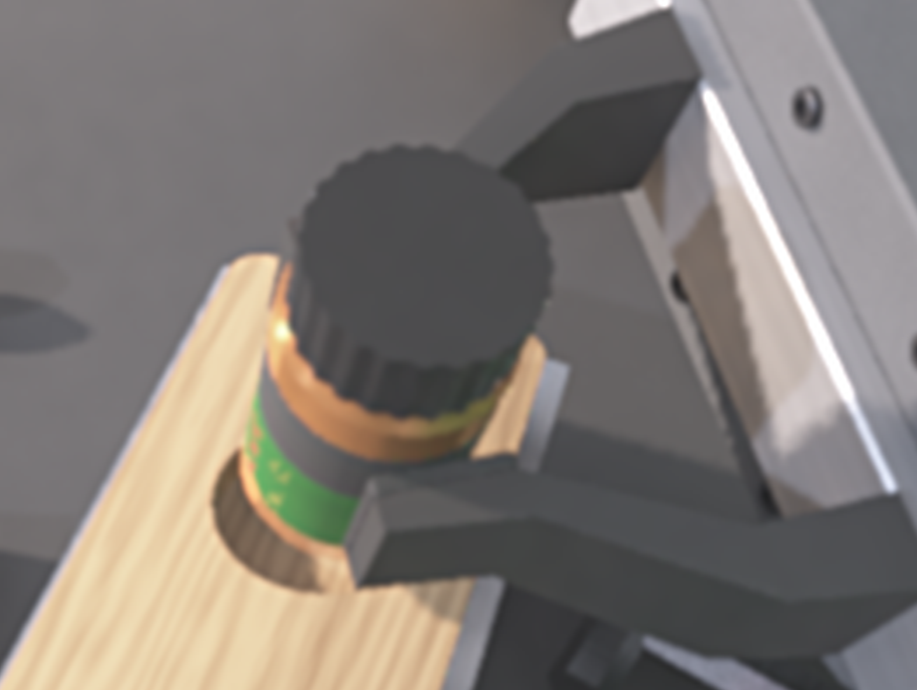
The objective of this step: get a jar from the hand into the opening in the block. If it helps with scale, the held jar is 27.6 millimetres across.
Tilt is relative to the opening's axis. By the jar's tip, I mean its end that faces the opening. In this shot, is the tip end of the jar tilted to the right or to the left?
It's tilted to the left.
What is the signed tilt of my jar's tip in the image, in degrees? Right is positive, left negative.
-5°
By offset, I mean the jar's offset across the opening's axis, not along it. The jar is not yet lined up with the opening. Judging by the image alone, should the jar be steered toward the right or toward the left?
Toward the left
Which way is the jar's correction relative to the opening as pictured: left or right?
Left
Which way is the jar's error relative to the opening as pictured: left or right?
Right
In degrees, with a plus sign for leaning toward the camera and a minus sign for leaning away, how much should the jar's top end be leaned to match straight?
-13°
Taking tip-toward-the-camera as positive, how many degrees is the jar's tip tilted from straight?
-13 degrees
